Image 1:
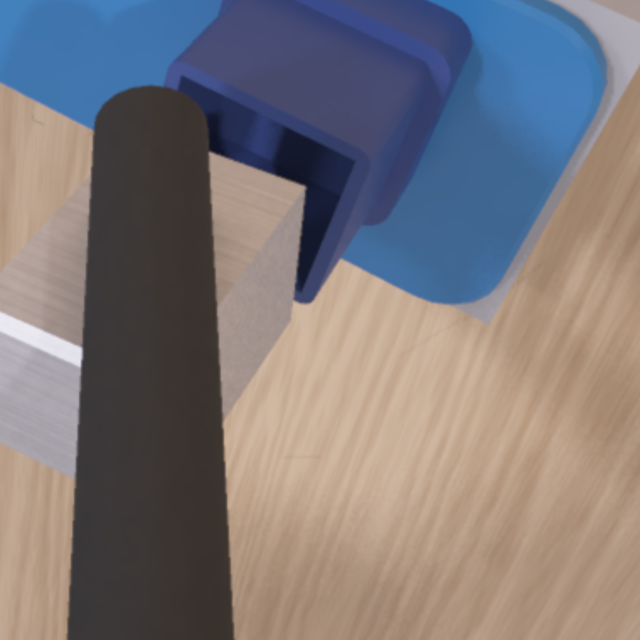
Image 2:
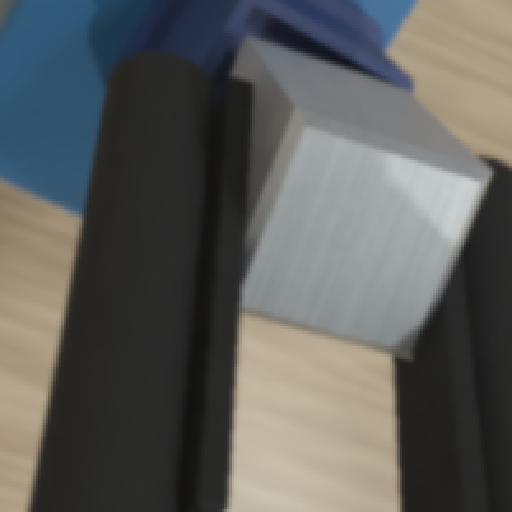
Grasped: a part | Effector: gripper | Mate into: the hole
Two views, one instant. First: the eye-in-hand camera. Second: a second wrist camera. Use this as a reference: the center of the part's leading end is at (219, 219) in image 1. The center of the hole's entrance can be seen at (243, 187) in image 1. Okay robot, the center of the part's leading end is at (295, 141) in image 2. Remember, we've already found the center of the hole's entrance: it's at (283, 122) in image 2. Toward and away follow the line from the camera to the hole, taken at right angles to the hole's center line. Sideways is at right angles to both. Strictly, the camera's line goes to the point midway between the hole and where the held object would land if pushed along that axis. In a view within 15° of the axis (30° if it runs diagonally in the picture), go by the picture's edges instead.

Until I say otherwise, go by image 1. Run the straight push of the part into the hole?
Not yet. Tilt the part's back end 4 degrees toward the camera, pivoting on its tip. Roll it 11 degrees clockwise, as seen from its back end. Then guide it straight in.

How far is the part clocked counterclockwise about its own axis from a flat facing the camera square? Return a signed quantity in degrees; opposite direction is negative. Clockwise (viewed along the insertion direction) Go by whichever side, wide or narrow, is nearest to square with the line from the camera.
25
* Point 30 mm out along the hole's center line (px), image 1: (91, 382)
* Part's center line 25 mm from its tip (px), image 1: (81, 395)
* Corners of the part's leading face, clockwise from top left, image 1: (150, 131), (299, 185), (287, 303), (150, 248)
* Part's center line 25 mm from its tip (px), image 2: (351, 230)
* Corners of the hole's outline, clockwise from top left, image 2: (254, 4), (401, 87), (310, 232), (161, 158)
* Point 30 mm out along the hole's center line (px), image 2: (363, 240)
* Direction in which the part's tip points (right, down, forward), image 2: [-0.20, -0.25, 0.95]
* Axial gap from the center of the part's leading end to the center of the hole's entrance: 6 mm
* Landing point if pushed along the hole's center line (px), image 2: (282, 123)
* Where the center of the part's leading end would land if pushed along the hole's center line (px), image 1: (244, 187)

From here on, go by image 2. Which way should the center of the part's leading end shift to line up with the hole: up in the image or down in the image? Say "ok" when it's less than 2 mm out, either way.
ok
